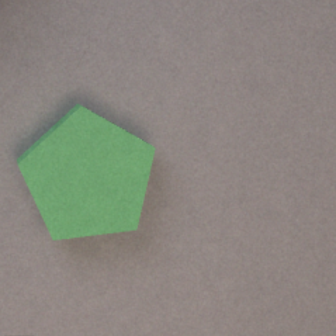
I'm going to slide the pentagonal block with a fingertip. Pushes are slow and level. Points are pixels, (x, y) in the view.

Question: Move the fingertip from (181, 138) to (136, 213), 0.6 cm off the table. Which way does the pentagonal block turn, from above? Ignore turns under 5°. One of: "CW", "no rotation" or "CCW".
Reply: CW
